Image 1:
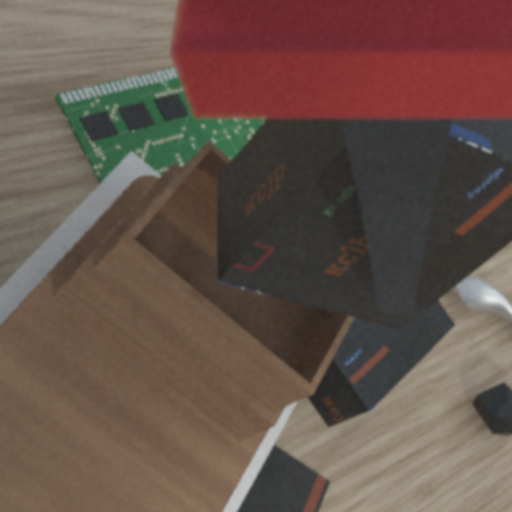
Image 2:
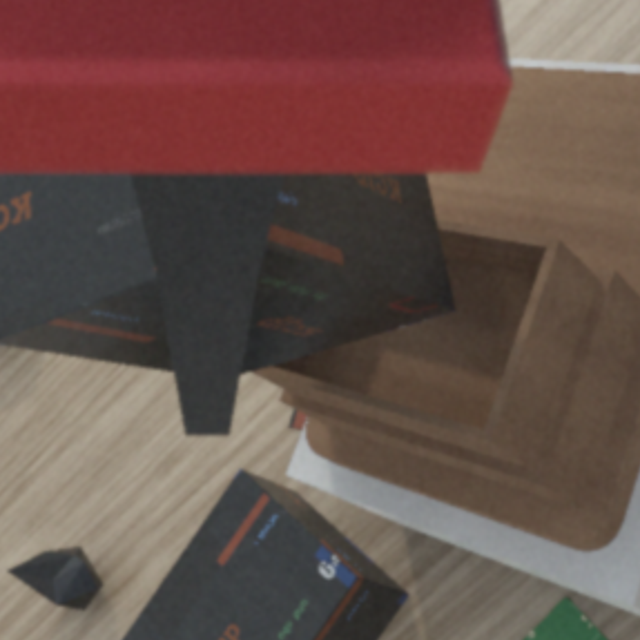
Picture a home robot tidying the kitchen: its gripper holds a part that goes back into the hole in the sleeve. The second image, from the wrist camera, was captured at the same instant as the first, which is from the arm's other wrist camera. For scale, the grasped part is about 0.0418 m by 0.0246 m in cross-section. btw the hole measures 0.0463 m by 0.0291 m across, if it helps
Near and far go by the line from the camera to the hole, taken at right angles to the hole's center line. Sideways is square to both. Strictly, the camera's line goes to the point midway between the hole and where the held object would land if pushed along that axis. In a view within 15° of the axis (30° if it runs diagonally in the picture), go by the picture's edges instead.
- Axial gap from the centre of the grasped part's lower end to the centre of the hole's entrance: 13.3 mm
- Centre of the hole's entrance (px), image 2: (387, 307)
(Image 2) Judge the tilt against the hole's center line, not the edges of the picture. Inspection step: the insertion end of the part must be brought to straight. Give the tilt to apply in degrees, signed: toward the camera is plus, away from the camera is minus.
7°
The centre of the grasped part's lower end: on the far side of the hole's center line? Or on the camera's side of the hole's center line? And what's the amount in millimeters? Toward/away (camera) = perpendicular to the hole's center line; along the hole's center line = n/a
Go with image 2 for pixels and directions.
Far side, 4.7 mm
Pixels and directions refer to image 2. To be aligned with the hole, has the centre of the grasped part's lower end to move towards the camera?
Yes
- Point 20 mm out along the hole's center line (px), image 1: (308, 227)
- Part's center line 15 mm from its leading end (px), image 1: (351, 215)
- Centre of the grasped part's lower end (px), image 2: (319, 272)
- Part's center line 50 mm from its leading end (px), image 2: (106, 204)
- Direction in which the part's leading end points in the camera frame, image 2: [0.60, 0.18, 0.78]
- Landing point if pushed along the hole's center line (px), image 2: (362, 301)
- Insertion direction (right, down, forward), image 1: [-0.59, 0.41, 0.69]
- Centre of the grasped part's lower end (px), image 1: (309, 256)
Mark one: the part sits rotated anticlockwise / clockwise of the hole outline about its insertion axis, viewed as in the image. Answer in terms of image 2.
anticlockwise
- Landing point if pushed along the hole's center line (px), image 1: (277, 278)
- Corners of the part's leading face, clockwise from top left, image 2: (203, 239), (423, 154), (457, 311), (223, 380)
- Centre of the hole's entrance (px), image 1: (259, 263)
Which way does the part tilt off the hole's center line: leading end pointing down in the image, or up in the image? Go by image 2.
Up
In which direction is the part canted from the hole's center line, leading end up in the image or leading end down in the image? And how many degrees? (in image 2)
Up, 9°
